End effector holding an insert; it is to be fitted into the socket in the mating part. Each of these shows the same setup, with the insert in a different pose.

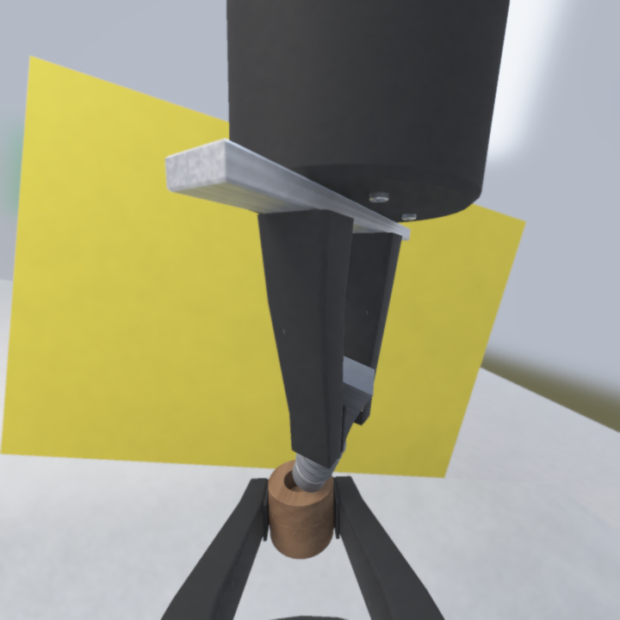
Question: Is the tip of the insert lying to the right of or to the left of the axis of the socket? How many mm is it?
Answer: 3 mm right

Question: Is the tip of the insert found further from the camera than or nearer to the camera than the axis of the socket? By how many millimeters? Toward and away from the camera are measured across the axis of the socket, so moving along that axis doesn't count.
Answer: 3 mm nearer

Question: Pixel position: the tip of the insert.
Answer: (308, 475)

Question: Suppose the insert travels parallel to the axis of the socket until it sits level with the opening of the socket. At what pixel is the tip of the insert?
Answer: (308, 482)

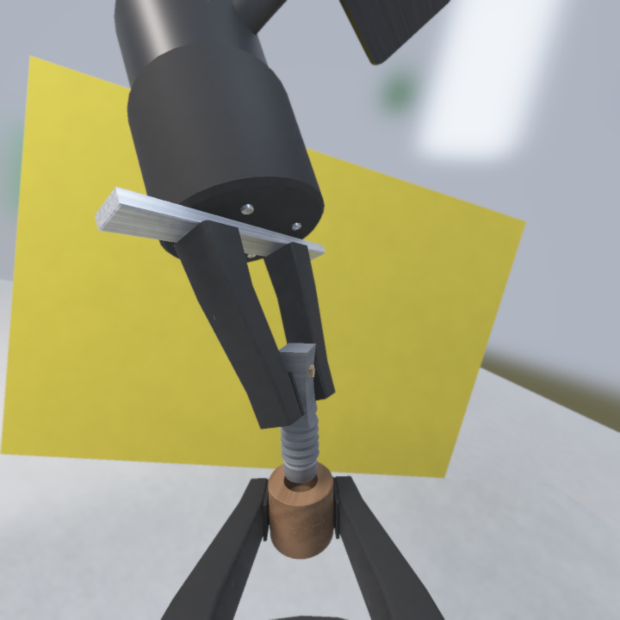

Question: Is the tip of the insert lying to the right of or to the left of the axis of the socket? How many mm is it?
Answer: 0 mm

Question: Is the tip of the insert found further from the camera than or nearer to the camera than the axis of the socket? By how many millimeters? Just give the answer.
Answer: 0 mm

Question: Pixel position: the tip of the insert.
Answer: (300, 471)

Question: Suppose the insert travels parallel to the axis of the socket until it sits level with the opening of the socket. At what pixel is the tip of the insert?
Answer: (301, 479)

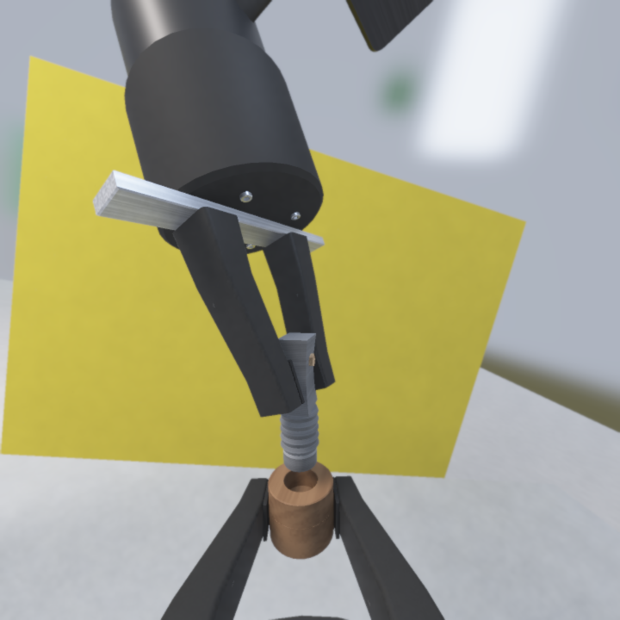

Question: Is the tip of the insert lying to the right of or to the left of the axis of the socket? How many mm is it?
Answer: 0 mm

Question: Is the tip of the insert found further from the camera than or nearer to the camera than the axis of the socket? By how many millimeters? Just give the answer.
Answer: 0 mm

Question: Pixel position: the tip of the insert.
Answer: (300, 461)

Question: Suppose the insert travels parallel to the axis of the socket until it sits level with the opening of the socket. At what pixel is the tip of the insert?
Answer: (300, 479)

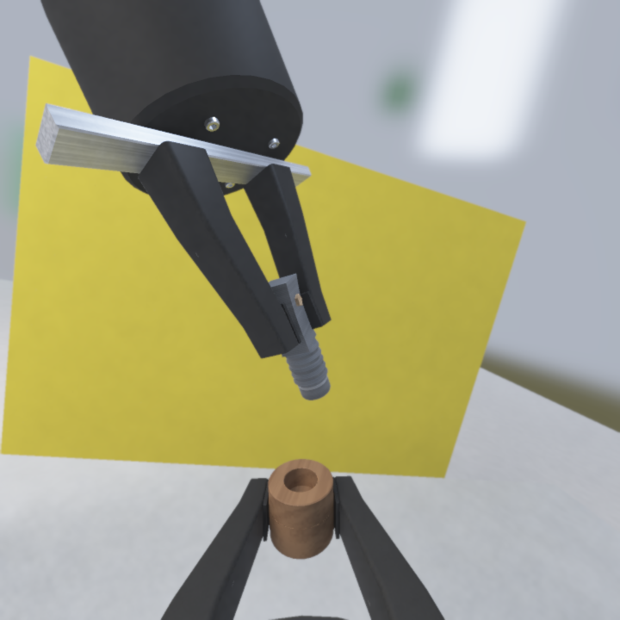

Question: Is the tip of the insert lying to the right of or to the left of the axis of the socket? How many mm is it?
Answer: 8 mm right

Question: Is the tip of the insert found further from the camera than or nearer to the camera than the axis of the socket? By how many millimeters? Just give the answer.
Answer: 13 mm further

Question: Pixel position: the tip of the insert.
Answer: (316, 390)

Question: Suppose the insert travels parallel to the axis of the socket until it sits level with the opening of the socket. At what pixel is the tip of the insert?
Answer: (317, 460)

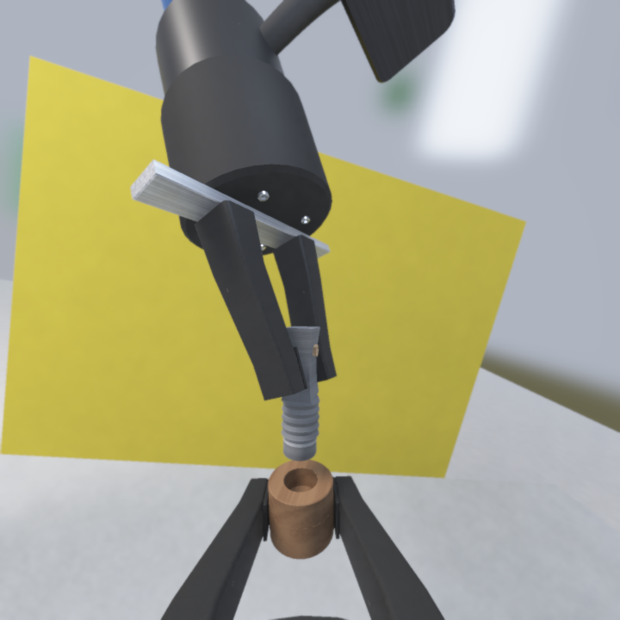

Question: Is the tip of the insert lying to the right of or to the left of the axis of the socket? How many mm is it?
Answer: 0 mm

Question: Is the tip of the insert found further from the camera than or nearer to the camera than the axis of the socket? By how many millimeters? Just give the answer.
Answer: 2 mm further

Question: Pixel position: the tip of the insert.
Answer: (299, 452)

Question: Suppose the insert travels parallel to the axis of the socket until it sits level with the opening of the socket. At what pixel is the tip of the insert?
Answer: (300, 476)

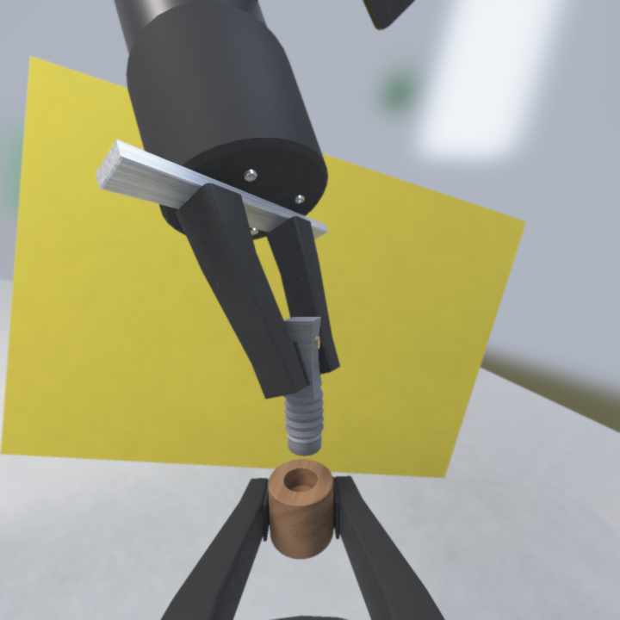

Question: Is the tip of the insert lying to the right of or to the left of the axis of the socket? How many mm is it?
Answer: 2 mm right

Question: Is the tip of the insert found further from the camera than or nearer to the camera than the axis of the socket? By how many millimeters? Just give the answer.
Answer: 1 mm nearer

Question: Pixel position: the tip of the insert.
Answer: (304, 446)

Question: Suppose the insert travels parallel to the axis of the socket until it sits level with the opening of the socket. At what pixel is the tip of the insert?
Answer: (305, 480)

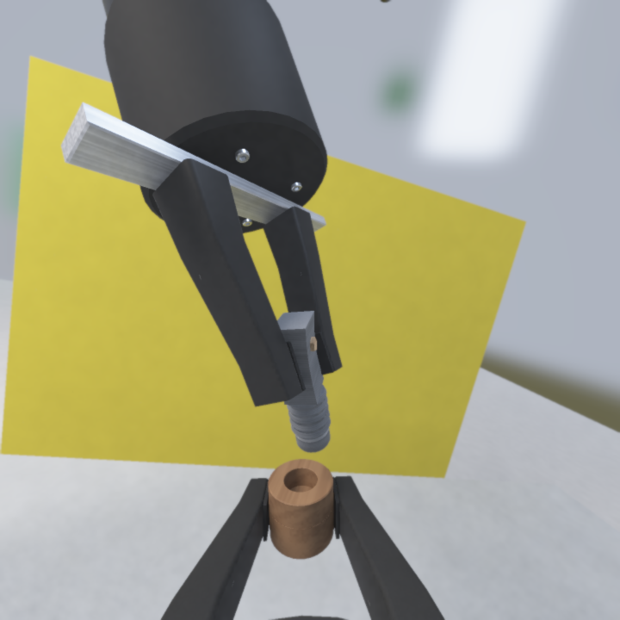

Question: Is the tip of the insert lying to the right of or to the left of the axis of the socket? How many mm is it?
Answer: 6 mm right

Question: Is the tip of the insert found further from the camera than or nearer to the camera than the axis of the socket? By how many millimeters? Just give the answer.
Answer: 2 mm nearer

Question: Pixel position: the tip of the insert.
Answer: (313, 439)

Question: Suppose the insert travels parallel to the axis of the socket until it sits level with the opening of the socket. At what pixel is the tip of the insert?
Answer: (314, 481)

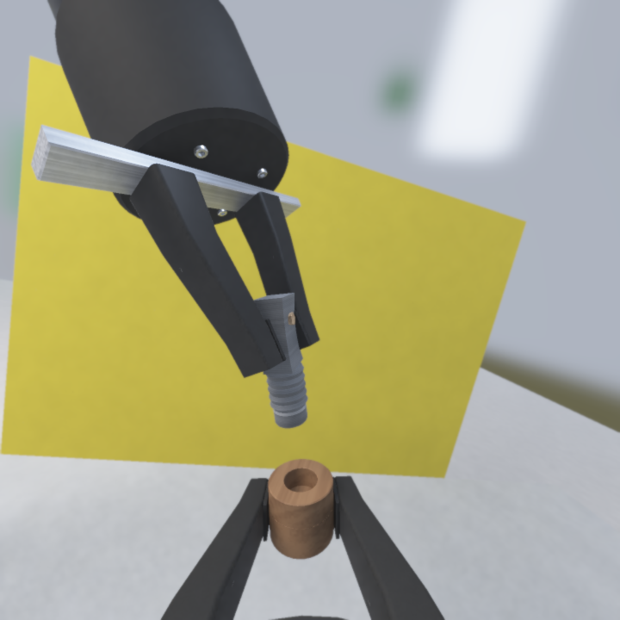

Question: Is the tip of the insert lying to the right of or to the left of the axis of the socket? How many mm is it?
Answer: 4 mm left

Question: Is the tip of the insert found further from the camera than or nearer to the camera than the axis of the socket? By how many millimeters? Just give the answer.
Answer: 4 mm further

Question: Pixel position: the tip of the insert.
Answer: (291, 419)

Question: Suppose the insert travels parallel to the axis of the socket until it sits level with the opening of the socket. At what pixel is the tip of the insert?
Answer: (293, 473)
